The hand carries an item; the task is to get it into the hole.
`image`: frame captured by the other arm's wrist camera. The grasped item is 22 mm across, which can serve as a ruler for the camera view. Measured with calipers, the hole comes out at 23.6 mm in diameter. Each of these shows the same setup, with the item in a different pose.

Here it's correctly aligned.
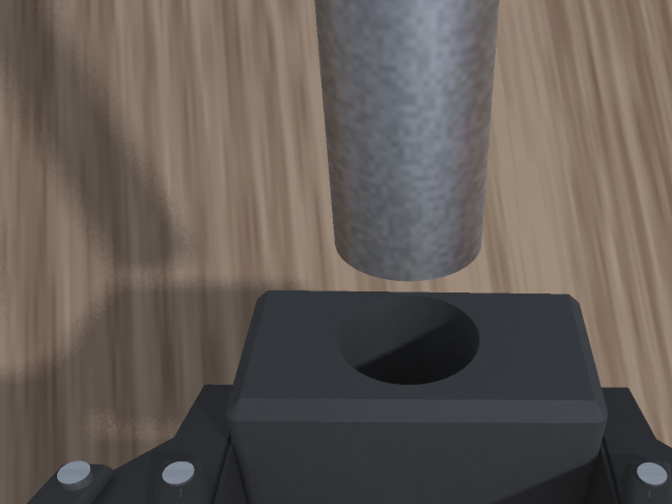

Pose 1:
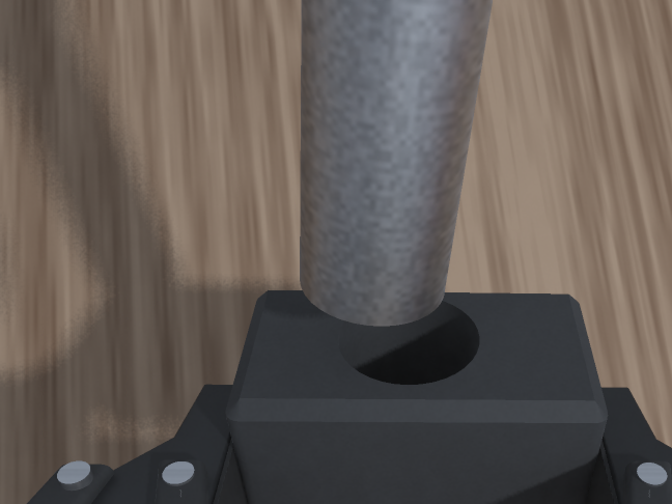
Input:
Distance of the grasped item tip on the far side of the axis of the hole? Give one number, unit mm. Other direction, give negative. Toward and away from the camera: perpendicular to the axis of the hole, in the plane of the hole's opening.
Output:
-2.5
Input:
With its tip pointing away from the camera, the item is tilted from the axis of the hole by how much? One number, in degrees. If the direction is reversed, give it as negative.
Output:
-0.3
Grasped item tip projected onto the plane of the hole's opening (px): (376, 347)
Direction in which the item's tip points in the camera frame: [-0.14, 0.74, 0.66]

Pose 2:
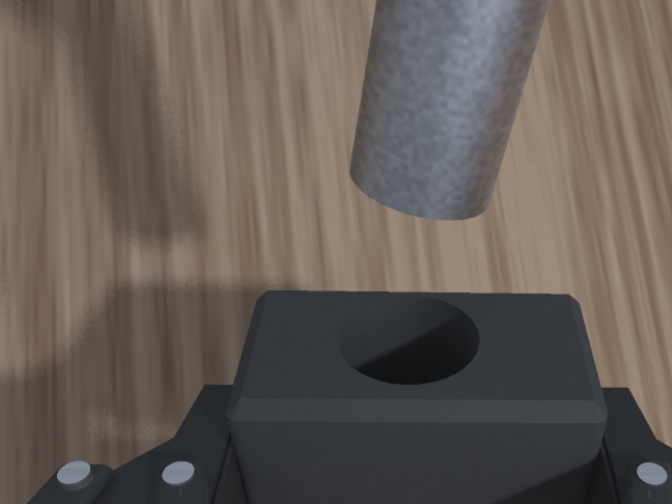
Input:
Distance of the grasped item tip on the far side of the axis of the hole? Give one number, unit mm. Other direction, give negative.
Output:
7.9
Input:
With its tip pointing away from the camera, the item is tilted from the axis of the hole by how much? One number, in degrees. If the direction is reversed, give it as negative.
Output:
-2.2
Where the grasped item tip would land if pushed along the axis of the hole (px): (420, 308)
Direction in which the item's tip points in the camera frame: [-0.23, 0.74, 0.63]

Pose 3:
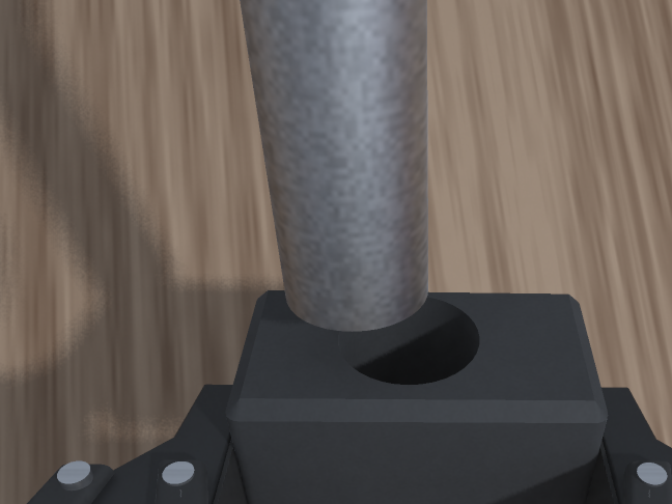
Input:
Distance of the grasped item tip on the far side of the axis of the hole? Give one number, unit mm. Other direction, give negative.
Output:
-1.2
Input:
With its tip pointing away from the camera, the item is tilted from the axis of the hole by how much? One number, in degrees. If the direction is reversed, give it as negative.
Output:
-2.4
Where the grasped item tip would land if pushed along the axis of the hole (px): (360, 343)
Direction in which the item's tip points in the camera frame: [-0.02, 0.76, 0.65]

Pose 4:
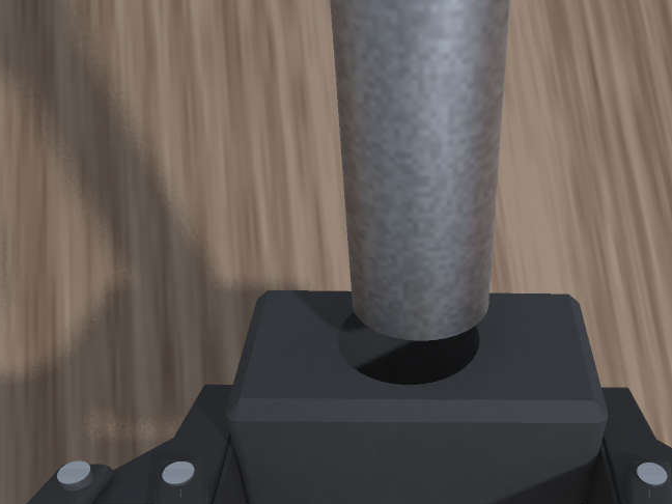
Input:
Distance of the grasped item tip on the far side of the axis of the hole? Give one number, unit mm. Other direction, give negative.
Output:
0.5
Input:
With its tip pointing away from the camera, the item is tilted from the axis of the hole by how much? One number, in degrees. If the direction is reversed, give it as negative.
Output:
-2.5
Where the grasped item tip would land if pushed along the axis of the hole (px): (420, 335)
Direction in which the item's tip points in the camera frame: [-0.03, 0.76, 0.65]
